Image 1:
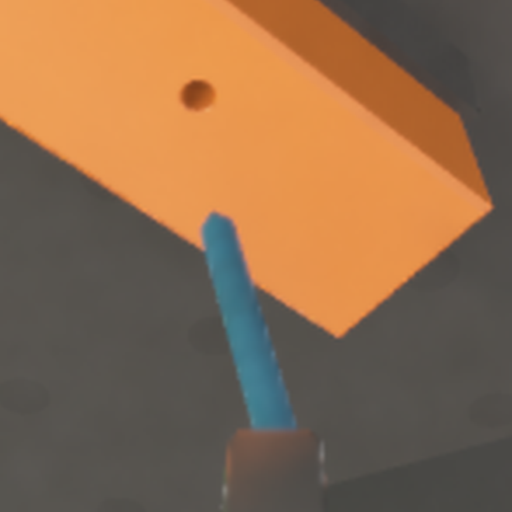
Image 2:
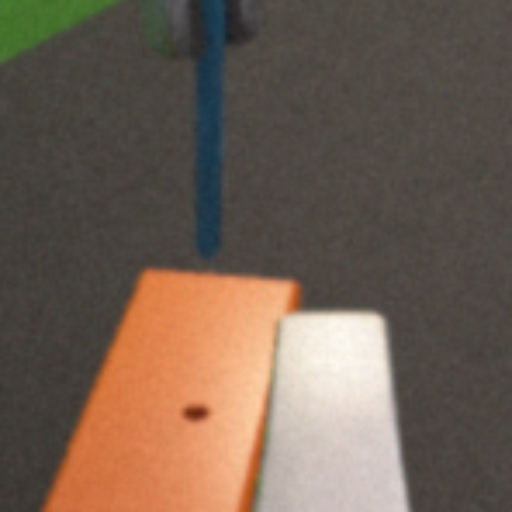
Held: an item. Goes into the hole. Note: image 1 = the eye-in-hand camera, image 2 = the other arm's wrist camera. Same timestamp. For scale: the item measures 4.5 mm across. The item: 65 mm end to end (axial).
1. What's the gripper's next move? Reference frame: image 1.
Swing the item's back end 7° to the left and 4° nearer to the camera, pivoting on its tip. Move the item 0.6 mm to the left and 2.8 mm further from the camera. Then guide it straight in.

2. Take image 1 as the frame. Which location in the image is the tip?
[213, 215]

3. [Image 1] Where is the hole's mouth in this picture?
[197, 96]

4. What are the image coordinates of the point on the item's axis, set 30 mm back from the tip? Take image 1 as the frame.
[263, 389]

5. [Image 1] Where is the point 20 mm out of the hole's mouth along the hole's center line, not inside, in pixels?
[205, 175]

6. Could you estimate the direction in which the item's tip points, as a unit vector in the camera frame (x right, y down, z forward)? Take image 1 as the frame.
[-0.19, -0.70, 0.69]

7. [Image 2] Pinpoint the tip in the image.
[207, 258]

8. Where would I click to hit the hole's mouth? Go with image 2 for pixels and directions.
[195, 412]

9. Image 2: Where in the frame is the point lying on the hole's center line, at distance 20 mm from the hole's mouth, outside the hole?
[194, 323]

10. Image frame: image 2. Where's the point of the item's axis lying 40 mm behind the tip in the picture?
[209, 60]

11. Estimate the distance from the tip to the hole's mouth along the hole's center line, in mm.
33.0 mm

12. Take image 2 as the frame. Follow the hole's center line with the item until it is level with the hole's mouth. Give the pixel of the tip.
[209, 408]

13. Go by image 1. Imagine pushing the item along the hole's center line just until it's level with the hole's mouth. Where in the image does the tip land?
[200, 79]

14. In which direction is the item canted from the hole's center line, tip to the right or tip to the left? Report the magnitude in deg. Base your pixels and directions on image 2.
Left, 1°
